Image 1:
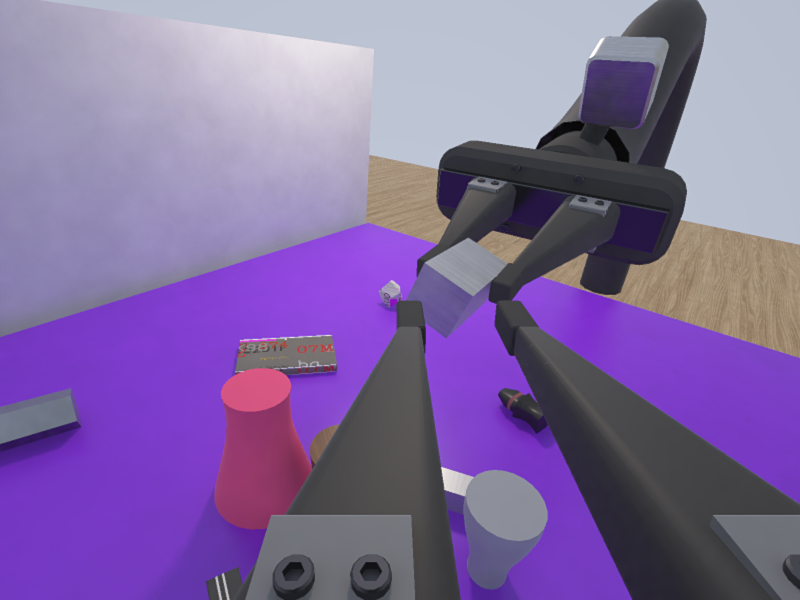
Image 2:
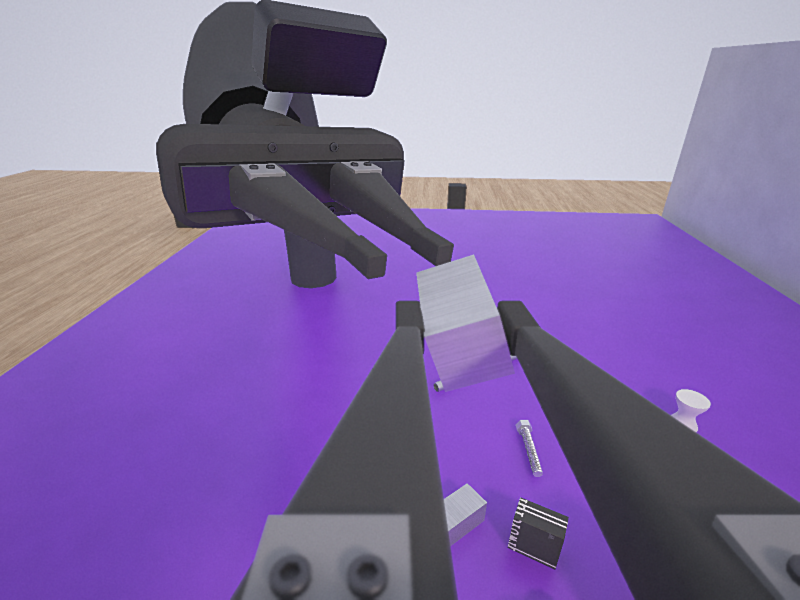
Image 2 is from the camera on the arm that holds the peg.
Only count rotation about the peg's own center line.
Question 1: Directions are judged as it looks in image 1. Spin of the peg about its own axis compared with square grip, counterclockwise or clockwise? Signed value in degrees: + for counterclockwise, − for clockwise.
-19.2
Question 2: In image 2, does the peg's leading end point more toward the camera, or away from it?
away
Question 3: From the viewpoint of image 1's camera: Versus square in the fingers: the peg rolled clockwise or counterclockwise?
clockwise
